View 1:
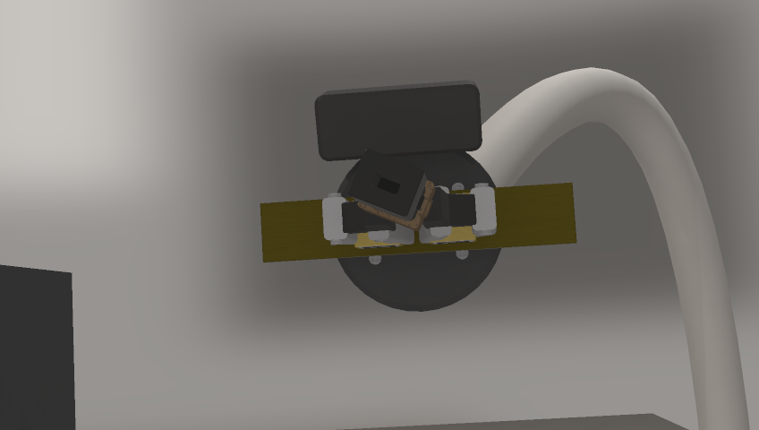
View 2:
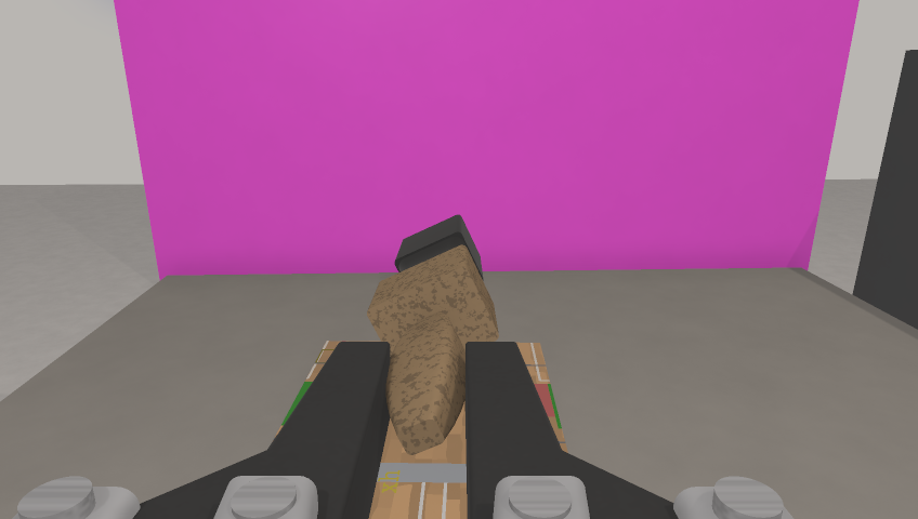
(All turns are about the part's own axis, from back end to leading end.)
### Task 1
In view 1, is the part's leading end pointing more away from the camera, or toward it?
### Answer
Toward
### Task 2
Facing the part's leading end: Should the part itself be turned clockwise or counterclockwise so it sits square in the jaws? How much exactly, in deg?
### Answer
25° counterclockwise
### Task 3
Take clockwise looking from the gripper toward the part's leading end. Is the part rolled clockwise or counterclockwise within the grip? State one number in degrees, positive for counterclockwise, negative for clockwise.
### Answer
25
